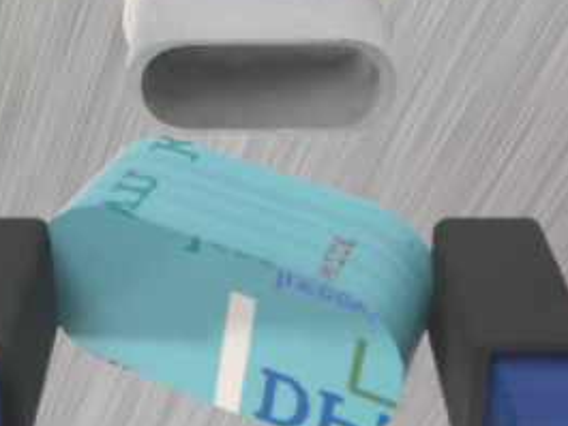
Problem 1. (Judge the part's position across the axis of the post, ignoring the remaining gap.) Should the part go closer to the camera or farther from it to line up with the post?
Closer
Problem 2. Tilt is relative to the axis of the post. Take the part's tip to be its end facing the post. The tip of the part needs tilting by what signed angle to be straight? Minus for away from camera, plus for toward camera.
+10°
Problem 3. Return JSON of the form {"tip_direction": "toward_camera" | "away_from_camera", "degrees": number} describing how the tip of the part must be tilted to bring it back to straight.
{"tip_direction": "toward_camera", "degrees": 10}
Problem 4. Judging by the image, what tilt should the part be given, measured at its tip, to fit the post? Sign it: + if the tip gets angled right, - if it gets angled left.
-22°
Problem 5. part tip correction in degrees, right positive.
-22
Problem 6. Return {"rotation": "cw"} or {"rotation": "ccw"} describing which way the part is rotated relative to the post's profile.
{"rotation": "cw"}
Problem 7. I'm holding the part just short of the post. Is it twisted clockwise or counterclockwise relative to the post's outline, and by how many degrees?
Clockwise, 6 degrees.
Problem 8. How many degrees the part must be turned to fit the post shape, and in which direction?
6° counterclockwise
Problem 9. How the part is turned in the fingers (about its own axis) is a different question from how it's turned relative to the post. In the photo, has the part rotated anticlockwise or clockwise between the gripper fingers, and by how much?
It has rotated 8° clockwise between the fingers.
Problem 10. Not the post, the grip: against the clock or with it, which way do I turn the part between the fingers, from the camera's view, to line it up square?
against
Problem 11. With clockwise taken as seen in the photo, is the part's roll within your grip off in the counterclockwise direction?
No
